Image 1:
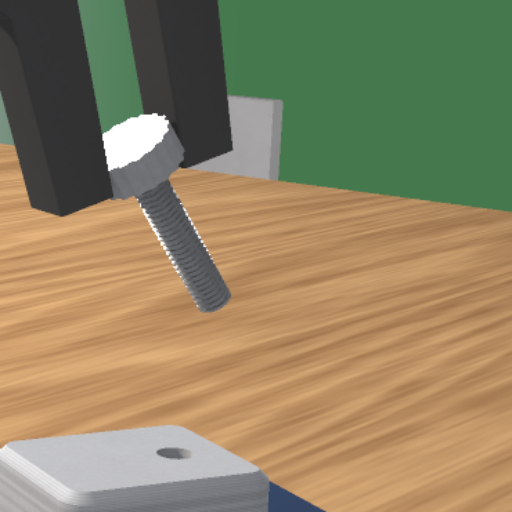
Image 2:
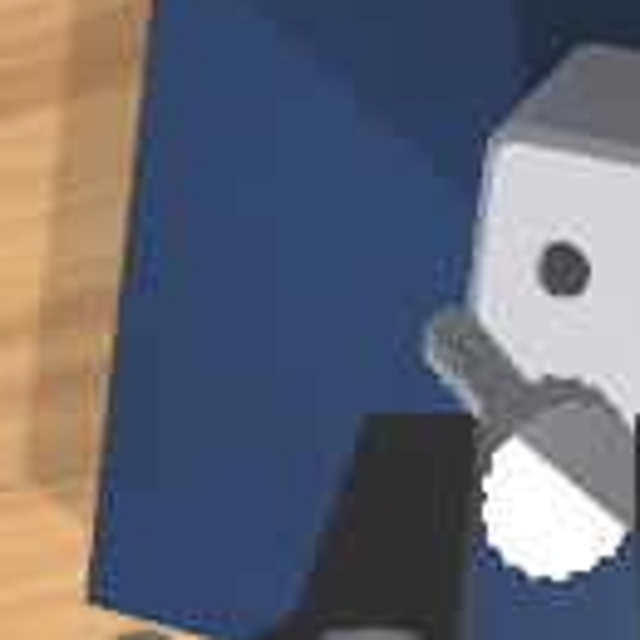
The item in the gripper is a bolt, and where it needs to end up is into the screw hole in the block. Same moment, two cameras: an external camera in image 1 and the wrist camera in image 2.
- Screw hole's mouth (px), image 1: [175, 453]
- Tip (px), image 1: [214, 301]
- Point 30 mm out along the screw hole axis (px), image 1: [184, 275]
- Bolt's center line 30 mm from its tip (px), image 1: [133, 155]
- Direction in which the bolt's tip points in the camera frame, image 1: [0.48, 0.75, 0.45]
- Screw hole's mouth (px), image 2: [562, 270]
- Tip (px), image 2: [451, 335]
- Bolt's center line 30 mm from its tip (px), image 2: [555, 475]
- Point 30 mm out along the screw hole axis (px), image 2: [479, 387]
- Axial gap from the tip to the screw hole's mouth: 26 mm
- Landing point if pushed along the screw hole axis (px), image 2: [525, 241]
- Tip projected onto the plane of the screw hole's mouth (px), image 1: [206, 454]

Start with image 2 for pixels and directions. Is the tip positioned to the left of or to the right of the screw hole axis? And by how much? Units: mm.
Left, 4 mm

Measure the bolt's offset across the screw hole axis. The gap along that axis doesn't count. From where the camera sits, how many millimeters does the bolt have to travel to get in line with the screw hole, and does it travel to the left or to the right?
4 mm, to the right

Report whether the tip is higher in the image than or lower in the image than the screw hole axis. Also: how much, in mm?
Higher, 3 mm

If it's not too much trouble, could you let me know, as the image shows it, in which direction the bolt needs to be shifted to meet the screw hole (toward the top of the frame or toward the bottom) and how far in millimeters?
Toward the bottom of the frame, 3 mm

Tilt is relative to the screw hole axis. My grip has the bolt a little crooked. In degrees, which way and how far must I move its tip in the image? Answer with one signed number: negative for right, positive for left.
-35°

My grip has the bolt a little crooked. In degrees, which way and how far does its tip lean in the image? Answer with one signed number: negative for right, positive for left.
35°
